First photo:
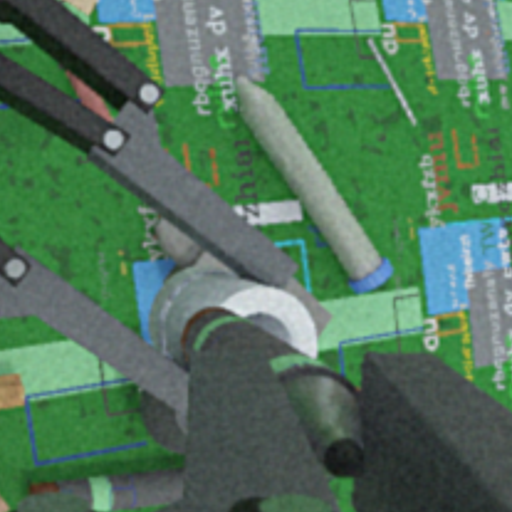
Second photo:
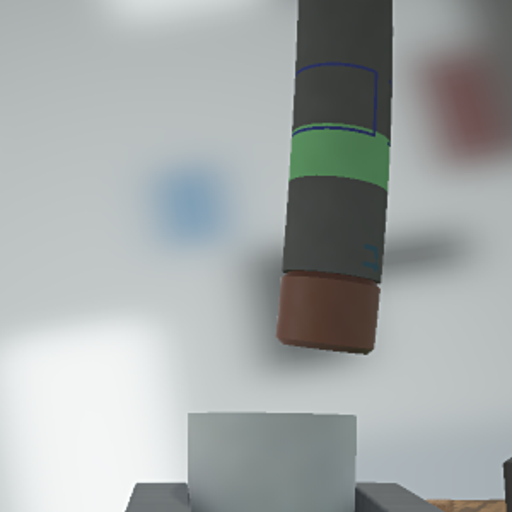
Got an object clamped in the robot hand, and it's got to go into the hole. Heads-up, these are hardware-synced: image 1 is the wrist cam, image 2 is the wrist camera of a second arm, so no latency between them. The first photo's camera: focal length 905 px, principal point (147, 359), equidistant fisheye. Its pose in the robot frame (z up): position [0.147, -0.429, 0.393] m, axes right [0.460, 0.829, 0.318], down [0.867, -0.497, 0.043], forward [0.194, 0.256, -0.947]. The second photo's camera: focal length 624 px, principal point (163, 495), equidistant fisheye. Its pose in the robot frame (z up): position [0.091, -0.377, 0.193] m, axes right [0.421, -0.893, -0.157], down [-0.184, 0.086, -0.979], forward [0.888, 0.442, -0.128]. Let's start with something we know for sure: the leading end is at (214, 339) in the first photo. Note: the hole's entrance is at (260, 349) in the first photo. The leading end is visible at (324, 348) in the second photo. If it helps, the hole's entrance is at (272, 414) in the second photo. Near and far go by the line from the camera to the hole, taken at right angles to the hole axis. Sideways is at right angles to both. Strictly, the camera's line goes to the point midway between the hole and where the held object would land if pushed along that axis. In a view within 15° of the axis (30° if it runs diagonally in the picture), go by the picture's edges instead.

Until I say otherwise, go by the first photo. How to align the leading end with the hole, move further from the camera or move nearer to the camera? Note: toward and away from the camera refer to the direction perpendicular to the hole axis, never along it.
further
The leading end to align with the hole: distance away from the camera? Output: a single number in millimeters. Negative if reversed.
+15.9
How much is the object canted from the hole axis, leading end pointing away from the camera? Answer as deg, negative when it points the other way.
+10
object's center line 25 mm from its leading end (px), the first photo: (230, 354)
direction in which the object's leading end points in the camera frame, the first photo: [-0.06, -0.14, 0.99]
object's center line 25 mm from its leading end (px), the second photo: (337, 196)
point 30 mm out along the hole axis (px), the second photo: (270, 253)
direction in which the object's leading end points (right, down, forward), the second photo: [-0.08, 0.96, 0.28]
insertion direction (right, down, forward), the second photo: [0.00, 0.99, 0.12]
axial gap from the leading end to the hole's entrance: 10.4 mm
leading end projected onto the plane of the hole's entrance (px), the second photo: (324, 413)
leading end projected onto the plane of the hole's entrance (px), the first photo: (201, 333)
